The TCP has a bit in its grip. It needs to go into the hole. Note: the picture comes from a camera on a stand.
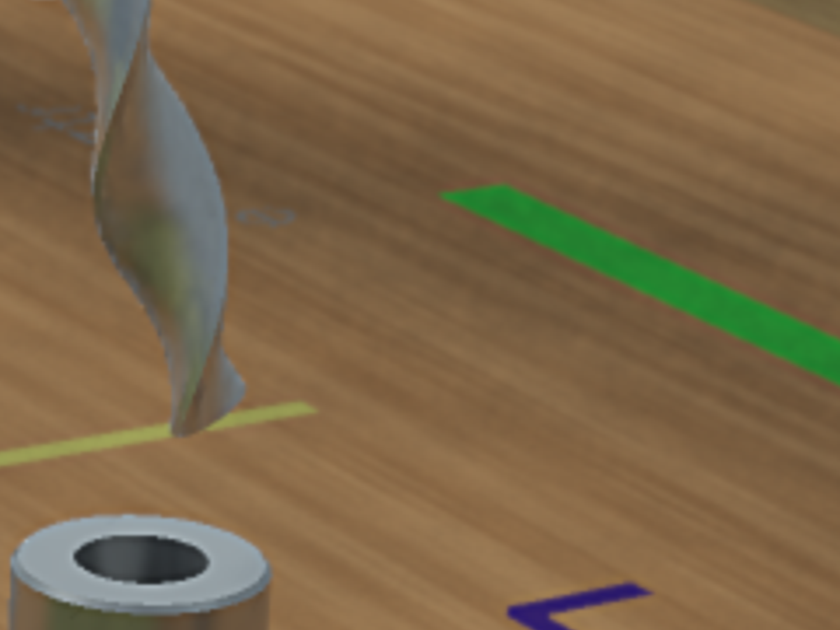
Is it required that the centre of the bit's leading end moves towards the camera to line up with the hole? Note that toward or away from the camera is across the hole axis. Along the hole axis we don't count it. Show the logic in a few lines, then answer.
Bottom at x=208, y=409, hole at x=141, y=559
Gap along the axis ≈ 8.5 mm
Pushed straight in, it lands at x=200, y=548
Its miss has a component of 14.0 px away from the camera
Scale that way ≈ 6.2 px/mm
Offset = 14.0 / 6.2 = 2.3 mm
Answer: yes

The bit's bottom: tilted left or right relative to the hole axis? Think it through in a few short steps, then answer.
Bottom at x=208, y=409
20 mm back along its center line: x=128, y=86
If it were straight, that would be at x=227, y=70
The difference has a component of 97.8 px left
At about 17.96 px/mm, that's 97.8 / 17.96 = 5.4 mm
Its top leans asin(5.4 / 20) = 16° that way, so its bottom points right
Answer: right

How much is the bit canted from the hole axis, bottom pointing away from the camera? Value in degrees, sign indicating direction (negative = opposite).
+4

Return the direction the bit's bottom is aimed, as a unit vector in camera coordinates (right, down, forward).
[0.24, 0.86, 0.44]

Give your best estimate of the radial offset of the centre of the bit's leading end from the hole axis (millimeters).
4.0 mm
